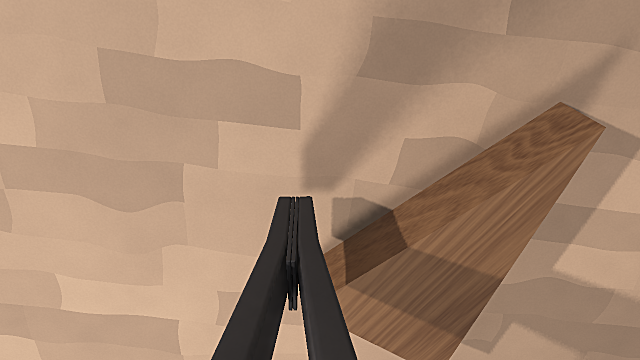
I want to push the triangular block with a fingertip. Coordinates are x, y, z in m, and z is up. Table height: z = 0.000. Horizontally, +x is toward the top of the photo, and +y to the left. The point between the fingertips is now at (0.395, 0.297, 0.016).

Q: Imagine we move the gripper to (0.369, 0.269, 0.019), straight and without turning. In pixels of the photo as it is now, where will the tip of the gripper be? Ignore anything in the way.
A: (367, 277)

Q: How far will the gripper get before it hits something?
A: About 0.019 m

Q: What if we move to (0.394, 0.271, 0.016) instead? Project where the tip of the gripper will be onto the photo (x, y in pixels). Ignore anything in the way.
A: (366, 220)

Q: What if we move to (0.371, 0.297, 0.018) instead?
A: (297, 271)

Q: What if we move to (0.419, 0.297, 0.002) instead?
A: (295, 146)

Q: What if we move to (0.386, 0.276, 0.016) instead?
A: (352, 237)
